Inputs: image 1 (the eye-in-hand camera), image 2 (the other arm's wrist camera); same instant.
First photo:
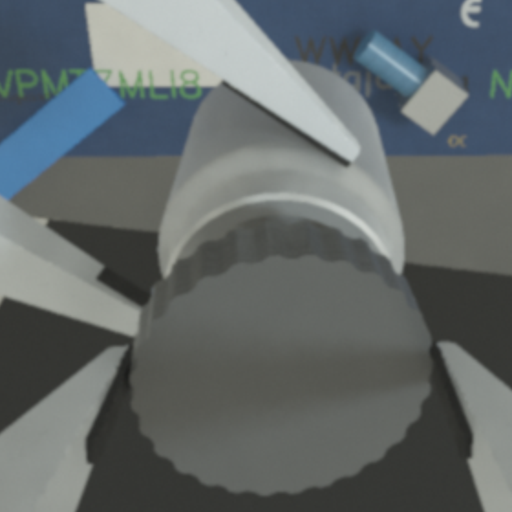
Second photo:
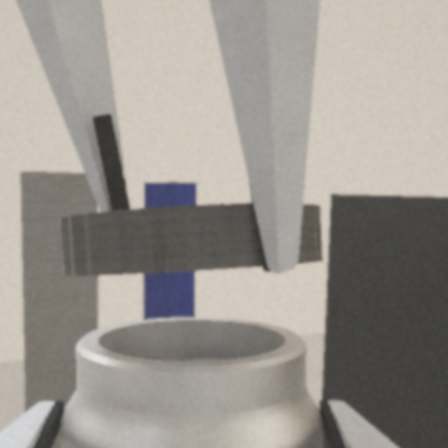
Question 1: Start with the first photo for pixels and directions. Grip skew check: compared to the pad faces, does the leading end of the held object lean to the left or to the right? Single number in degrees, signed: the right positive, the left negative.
-6

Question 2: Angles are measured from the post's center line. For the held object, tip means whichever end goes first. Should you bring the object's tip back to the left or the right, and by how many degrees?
The right, 6°

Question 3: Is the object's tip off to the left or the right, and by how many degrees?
The left, 6°
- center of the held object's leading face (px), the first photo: [279, 345]
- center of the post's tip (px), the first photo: [281, 299]
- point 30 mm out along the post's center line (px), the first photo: [278, 389]
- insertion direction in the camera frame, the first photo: [-0.03, -0.46, 0.89]
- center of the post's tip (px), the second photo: [192, 337]
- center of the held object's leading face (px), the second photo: [193, 267]
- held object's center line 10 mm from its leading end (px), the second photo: [190, 224]
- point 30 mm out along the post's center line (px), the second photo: [192, 208]
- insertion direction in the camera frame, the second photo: [-0.01, 0.99, 0.14]
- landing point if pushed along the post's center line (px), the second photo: [193, 337]
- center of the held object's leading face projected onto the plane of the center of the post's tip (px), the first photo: [280, 300]
